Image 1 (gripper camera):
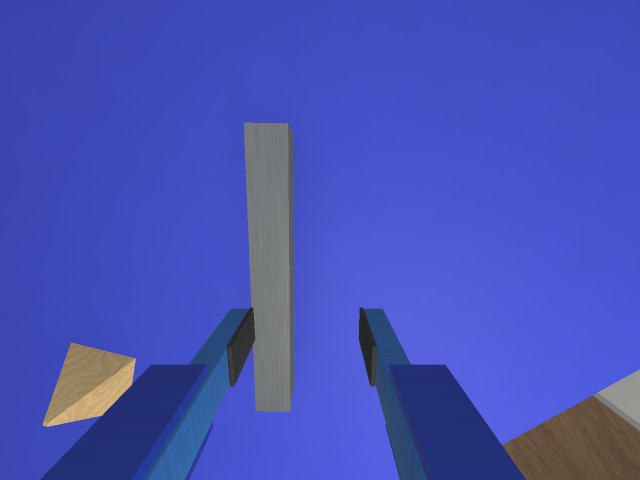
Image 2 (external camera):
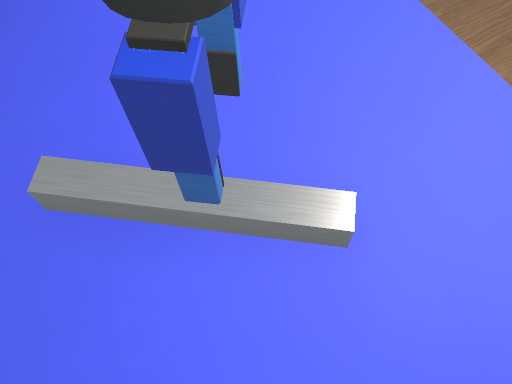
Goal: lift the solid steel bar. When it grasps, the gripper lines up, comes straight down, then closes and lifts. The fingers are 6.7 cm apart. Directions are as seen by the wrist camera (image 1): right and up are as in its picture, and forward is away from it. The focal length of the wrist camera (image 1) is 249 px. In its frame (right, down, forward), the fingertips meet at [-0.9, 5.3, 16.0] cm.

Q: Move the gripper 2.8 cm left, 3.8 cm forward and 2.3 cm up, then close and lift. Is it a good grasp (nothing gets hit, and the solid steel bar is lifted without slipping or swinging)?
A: Yes
